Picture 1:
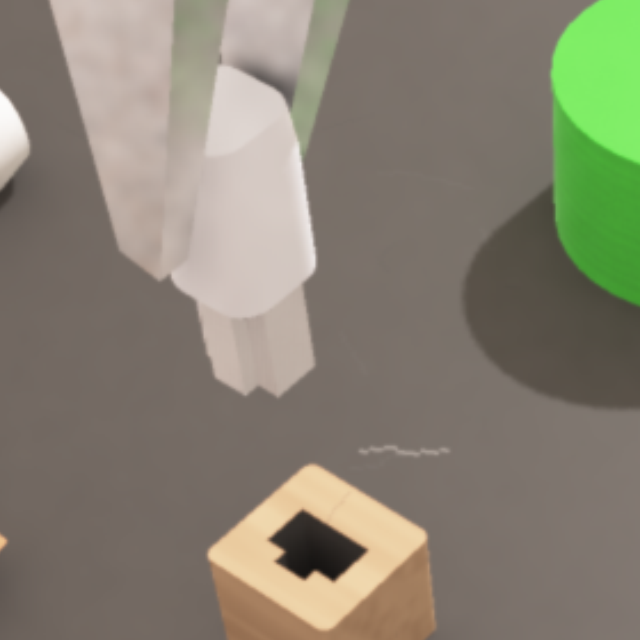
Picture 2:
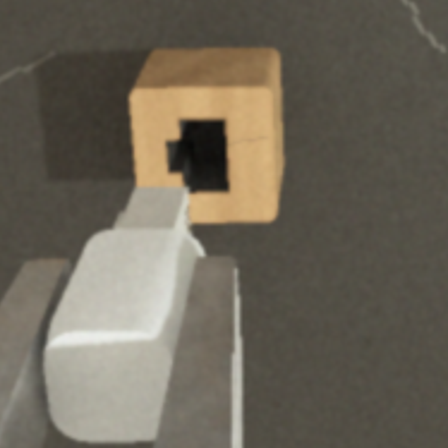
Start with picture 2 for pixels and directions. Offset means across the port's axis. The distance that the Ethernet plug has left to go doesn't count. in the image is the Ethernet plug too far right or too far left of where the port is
too far left
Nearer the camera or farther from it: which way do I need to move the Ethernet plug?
Farther from it.
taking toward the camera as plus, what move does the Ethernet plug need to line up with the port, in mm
-2.8 mm
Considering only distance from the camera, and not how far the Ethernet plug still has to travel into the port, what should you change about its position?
Move it farther from the camera
